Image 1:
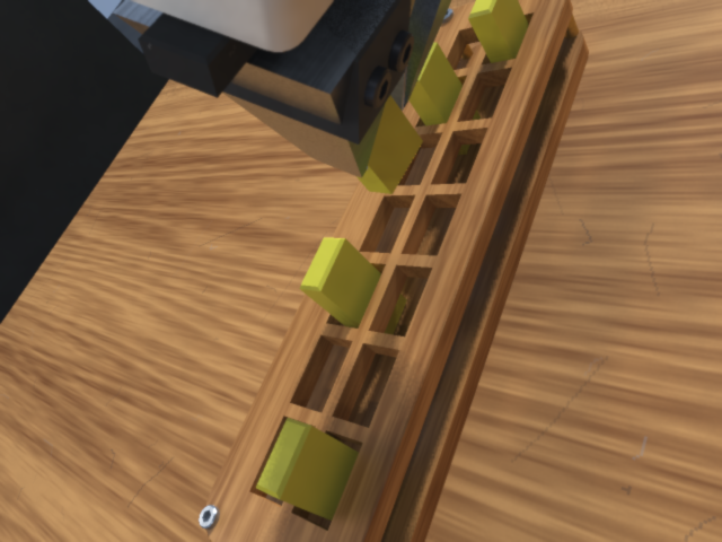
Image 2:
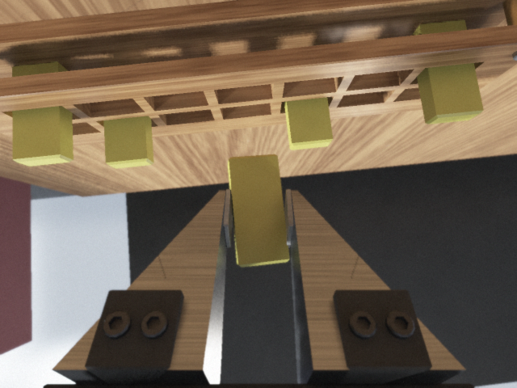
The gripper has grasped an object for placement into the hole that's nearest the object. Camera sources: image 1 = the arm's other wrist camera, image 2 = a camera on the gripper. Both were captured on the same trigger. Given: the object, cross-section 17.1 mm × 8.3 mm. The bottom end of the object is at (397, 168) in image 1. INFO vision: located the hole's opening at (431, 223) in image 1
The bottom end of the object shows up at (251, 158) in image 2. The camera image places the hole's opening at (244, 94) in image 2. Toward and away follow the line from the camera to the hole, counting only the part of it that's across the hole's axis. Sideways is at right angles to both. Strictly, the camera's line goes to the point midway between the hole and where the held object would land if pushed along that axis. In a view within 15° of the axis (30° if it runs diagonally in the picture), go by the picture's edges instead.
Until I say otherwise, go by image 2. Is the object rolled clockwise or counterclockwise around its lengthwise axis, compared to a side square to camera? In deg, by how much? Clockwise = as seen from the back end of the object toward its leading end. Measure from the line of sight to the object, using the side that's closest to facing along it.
8° clockwise
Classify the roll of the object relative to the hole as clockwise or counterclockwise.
Clockwise
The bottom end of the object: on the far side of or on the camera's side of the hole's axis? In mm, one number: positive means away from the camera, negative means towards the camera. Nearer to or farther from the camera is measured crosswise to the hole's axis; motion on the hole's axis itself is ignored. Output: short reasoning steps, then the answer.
Image 2: leading end at (251, 158), hole at (244, 94)
Image 1: leading end at (397, 168), hole at (431, 223)
Let g be the gap along the axis, d the offset away from image 2's camera, and s the offset to the right in image 2
s ≈ 0.1 mm
In image 2 it looks 21.8 mm out along the axis: 0.91 g + 0.42 d = 21.8
In image 1 it looks 2.2 mm across the axis (right is positive): -0.63 d - 0.78 s = 2.2
Solving: g = 25.6 mm, d = -3.6 mm
Final answer: -3.6
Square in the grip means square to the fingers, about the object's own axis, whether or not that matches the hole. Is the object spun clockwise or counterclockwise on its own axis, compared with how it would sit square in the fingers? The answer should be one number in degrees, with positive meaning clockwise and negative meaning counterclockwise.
7
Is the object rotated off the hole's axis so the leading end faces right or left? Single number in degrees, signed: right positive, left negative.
0
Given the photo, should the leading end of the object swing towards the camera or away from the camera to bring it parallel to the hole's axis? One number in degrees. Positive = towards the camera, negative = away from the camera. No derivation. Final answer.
0
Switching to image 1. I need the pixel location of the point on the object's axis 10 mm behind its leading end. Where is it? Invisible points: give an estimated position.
(377, 143)
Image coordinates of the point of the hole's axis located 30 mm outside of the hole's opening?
(378, 158)
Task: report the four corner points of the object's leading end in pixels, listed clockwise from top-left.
(401, 145), (420, 146), (393, 193), (374, 191)
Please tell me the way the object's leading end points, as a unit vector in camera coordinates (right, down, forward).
[0.54, 0.52, 0.67]
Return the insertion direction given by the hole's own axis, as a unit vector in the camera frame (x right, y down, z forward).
[0.54, 0.52, 0.67]
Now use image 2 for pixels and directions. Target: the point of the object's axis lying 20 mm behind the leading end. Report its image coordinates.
(257, 213)
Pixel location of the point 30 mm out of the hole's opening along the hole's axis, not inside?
(252, 172)
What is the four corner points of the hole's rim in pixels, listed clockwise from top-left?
(213, 89), (273, 83), (272, 98), (218, 104)
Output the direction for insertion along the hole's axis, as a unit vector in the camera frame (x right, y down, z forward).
[-0.10, -0.99, 0.14]
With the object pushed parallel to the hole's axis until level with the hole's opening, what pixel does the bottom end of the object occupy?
(244, 90)
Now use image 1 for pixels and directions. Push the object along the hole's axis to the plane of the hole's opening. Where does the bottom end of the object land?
(441, 224)
